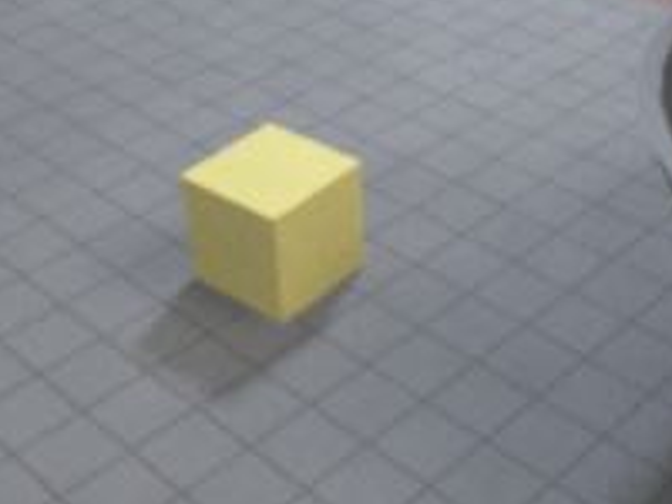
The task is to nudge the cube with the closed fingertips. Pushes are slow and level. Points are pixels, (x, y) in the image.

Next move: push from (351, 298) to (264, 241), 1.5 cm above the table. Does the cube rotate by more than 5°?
Yes
